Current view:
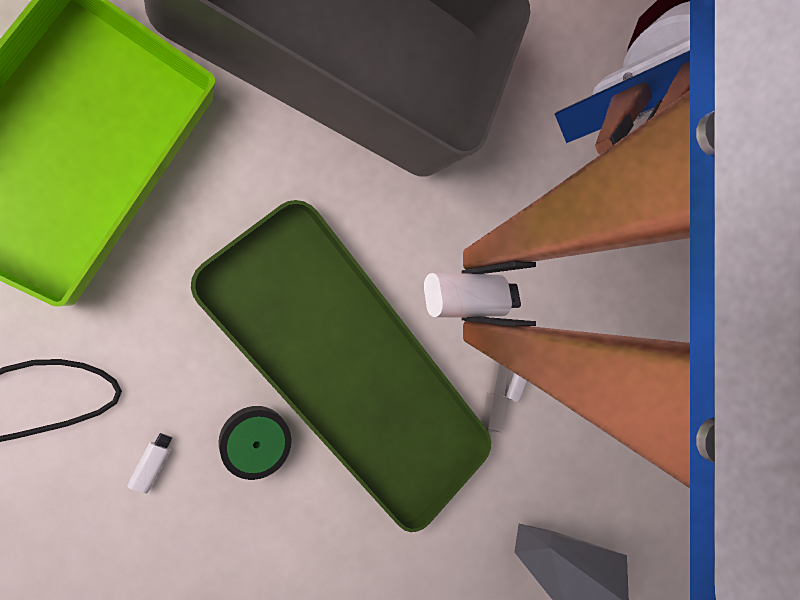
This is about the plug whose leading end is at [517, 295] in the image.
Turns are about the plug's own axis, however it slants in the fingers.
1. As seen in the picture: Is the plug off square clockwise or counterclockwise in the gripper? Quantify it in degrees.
14° counterclockwise
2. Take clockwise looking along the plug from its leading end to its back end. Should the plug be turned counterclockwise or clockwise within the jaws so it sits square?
counterclockwise
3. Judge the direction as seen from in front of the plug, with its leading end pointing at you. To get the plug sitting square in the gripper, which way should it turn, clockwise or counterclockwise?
counterclockwise
